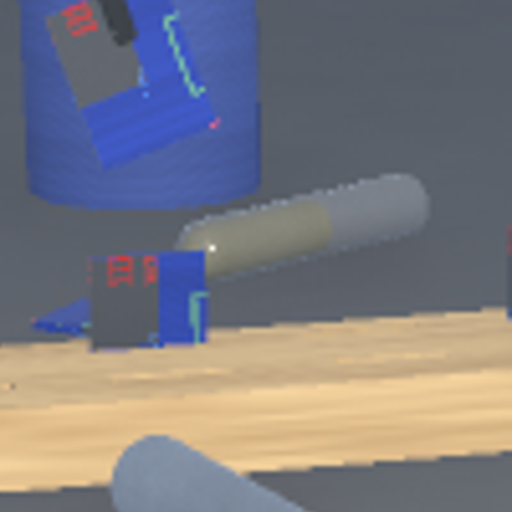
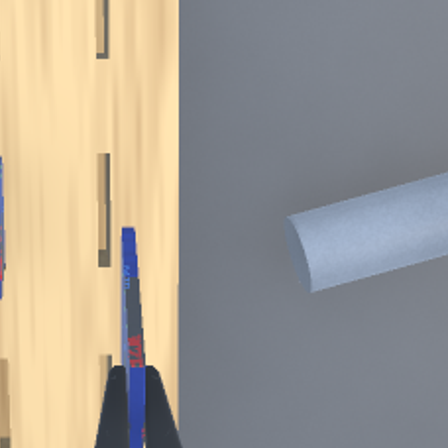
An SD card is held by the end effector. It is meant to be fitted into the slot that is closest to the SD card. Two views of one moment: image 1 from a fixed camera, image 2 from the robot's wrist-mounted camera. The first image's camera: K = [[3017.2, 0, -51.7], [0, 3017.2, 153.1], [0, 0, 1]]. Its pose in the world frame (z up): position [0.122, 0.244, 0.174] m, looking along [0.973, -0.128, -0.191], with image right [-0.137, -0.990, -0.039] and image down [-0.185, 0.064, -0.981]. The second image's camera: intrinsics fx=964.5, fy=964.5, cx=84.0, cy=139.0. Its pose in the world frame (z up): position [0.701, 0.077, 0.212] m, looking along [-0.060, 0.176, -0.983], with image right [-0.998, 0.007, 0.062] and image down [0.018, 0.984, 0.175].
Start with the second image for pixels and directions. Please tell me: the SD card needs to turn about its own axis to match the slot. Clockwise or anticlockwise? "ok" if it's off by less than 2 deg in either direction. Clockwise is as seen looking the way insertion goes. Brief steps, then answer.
Across its leading end, its midline runs from (120, 287) to (133, 287)
Matched to the slot, that would run from (120, 287) to (133, 287)
So it's rolled about 0°
So: ok
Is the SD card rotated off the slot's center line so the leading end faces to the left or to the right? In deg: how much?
9 deg right
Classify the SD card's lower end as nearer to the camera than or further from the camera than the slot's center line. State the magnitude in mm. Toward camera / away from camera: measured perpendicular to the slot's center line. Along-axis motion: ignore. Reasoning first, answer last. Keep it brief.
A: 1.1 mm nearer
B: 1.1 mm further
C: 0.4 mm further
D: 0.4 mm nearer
The second image: leading end at (127, 287), slot at (104, 210)
The first image: leading end at (160, 147), slot at (172, 374)
Let g be the gap along the axis, d the offset away from the second image's camera, and s the offset to the right in the second image
s ≈ -0.3 mm
In the second image it looks 13.0 mm out along the axis: 0.26 g + 0.97 d = 13.0
In the first image it looks 43.9 mm out along the axis: 0.96 g - 0.13 d - 0.23 s = 43.9
Solving: g = 45.8 mm, d = 1.1 mm
So: B
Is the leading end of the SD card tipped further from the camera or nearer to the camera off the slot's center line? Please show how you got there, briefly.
Leading end at (127, 287)
30 mm back along its center line: (135, 423)
If it were straight, that would be at (151, 360)
The difference has a component of 60.2 px further from the camera
At about 6.94 px/mm, that's 60.2 / 6.94 = 8.7 mm
Its back end leans asin(8.7 / 30) = 17° that way, so its leading end points nearer to the camera
So: nearer
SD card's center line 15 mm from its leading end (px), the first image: (133, 75)
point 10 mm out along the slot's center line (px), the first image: (171, 324)
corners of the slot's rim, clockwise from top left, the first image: (109, 377), (231, 367), (234, 371), (112, 380)
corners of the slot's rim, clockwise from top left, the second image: (97, 153), (110, 153), (111, 267), (98, 267)
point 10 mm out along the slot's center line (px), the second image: (108, 223)
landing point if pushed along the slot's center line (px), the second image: (104, 216)
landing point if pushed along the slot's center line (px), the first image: (166, 374)
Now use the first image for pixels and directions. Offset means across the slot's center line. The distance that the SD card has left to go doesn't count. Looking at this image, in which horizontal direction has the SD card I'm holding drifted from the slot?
To the left.
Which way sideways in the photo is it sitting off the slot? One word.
left
